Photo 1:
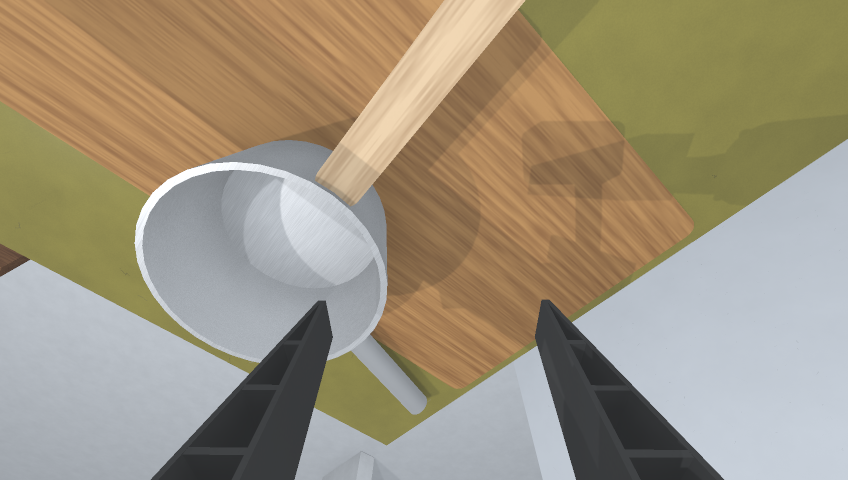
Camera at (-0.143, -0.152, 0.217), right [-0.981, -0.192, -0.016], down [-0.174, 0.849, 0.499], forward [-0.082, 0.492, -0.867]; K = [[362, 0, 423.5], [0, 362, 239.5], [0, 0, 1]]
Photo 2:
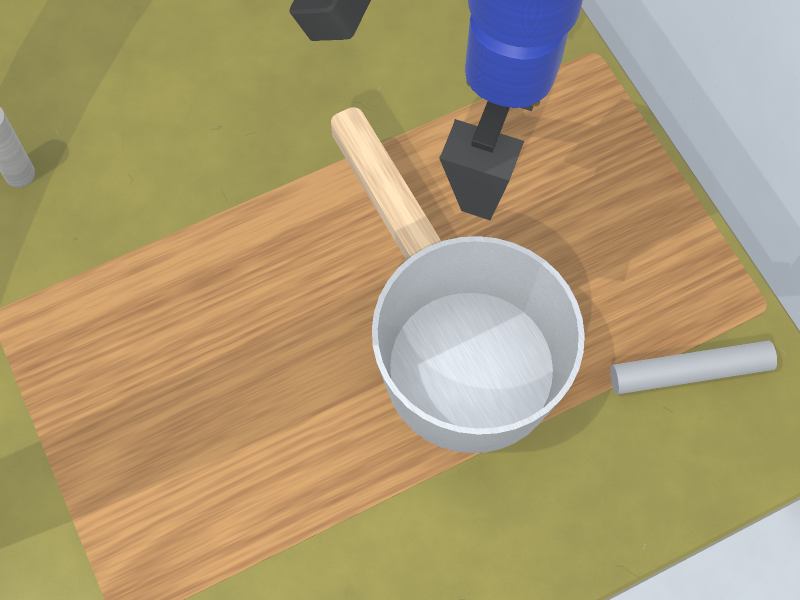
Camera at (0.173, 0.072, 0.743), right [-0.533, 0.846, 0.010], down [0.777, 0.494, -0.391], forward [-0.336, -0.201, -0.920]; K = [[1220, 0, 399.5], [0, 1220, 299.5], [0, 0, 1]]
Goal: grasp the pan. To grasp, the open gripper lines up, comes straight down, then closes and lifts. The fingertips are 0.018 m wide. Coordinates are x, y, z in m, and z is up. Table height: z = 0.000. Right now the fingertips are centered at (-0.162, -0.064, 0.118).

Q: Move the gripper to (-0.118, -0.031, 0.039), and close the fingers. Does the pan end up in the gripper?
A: Yes.

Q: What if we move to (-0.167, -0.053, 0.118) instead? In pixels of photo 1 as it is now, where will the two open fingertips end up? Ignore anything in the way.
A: (340, 343) and (540, 343)

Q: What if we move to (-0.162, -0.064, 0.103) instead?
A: (338, 292) and (528, 292)

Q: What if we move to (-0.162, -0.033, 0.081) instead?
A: (343, 313) and (496, 312)

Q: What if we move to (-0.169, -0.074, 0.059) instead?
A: (374, 224) and (527, 222)
